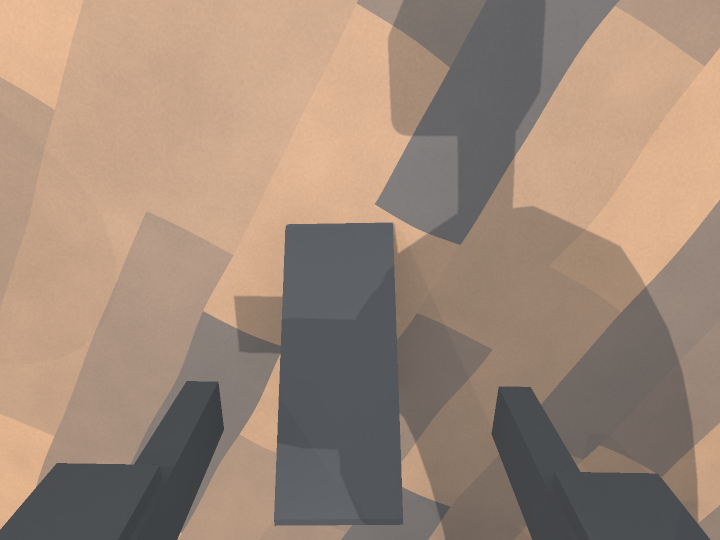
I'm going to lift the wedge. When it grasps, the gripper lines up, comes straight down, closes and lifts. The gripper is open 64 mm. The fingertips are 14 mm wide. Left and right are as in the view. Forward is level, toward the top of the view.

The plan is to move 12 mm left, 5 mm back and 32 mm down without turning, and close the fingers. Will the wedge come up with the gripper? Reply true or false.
true
